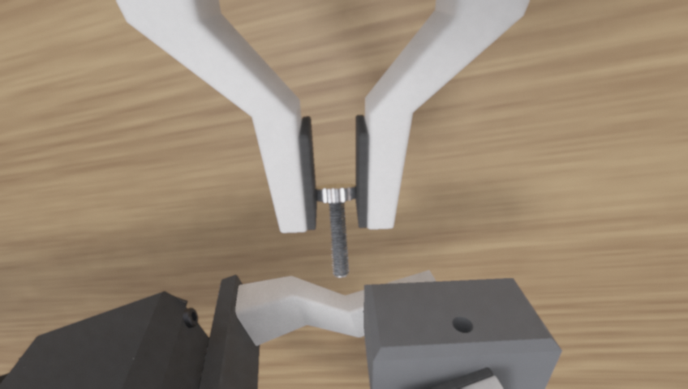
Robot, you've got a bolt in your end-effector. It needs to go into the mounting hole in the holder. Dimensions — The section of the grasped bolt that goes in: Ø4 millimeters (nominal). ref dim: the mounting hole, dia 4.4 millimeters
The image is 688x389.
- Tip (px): [341, 274]
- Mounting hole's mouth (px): [462, 324]
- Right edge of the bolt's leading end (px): [349, 274]
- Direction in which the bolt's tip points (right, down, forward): [0.06, 0.98, 0.17]
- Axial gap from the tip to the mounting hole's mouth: 5 mm
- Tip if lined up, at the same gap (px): [466, 307]
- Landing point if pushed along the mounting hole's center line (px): [341, 290]
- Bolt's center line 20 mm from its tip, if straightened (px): [338, 201]

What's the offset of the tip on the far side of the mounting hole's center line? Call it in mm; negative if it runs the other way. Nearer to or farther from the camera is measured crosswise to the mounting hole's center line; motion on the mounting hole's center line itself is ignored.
6

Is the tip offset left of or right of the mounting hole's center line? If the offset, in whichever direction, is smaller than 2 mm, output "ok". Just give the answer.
Left

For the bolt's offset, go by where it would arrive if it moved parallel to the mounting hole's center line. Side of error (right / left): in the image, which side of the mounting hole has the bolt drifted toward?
Left

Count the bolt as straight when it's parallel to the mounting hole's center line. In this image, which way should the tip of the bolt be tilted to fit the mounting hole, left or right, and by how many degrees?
Left, 6 degrees

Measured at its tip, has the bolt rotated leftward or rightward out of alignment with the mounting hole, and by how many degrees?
Rightward, 6°

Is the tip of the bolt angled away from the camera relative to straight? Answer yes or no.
no

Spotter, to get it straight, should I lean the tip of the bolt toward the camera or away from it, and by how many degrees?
Away from the camera, 19°
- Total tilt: 20°
